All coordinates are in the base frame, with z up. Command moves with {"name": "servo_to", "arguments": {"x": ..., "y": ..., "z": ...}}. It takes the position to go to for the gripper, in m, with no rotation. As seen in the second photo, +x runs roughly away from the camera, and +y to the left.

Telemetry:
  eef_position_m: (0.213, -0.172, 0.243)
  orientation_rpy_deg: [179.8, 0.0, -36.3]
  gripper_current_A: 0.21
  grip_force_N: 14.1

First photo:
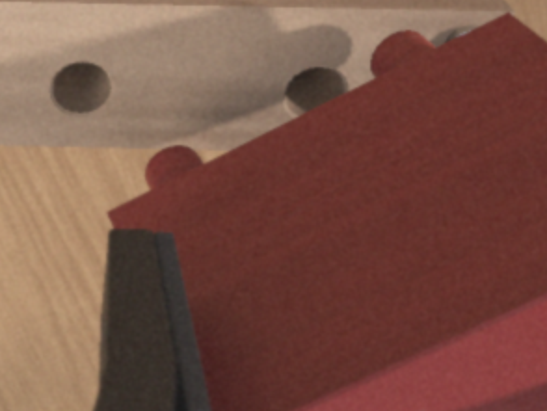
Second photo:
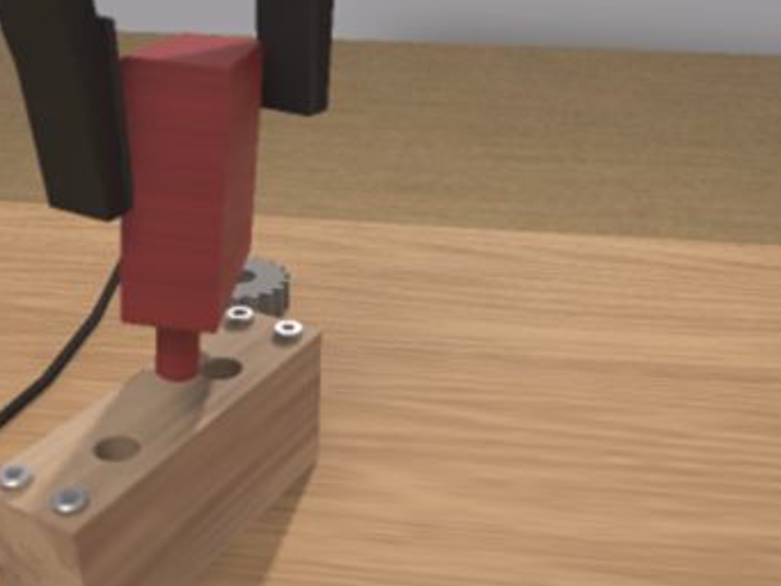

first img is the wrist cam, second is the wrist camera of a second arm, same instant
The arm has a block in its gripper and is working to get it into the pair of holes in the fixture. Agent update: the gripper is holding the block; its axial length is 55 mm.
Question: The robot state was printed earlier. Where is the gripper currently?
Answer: (0.213, -0.172, 0.243)

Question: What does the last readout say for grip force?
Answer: 14.1 N

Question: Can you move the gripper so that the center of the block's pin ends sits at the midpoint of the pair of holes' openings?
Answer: {"name": "servo_to", "arguments": {"x": 0.204, "y": -0.167, "z": 0.234}}
